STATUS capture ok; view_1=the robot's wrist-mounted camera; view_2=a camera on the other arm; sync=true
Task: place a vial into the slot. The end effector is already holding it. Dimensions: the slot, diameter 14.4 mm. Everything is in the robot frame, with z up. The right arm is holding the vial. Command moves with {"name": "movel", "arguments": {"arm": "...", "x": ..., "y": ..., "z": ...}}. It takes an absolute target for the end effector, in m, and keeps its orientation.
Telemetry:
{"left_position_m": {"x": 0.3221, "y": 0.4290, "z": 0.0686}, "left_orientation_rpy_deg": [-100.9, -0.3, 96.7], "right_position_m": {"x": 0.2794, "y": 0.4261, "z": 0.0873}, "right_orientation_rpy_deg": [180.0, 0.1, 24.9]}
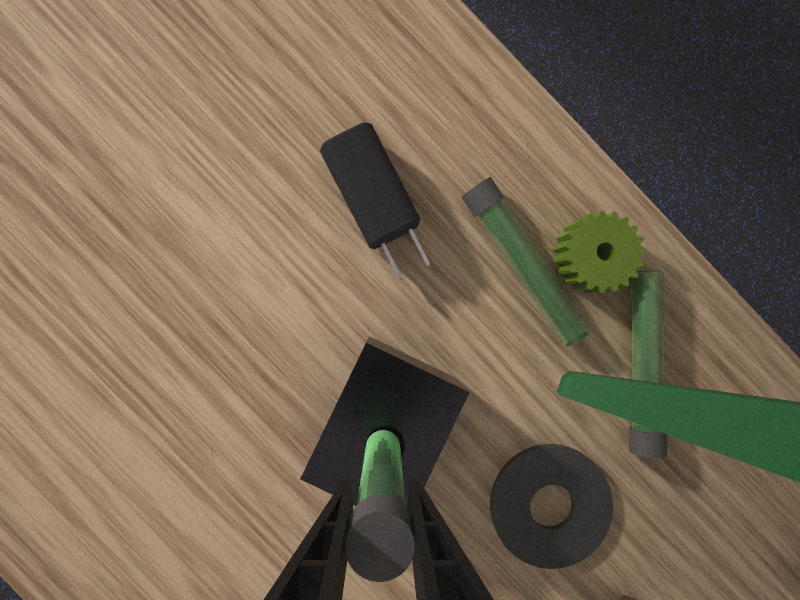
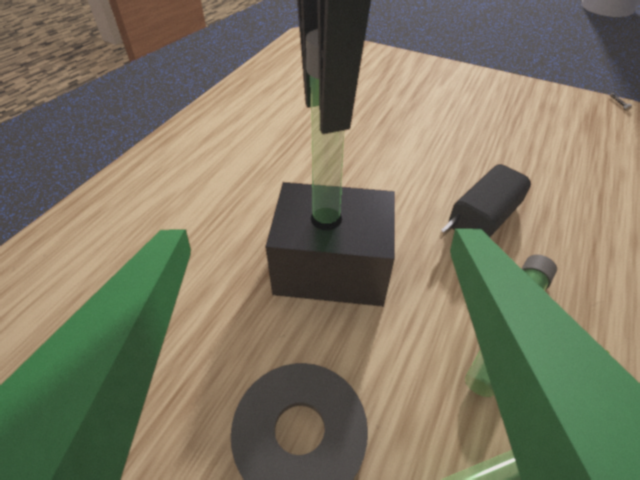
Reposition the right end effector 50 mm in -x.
{"name": "movel", "arguments": {"arm": "right", "x": 0.2294, "y": 0.4261, "z": 0.0873}}
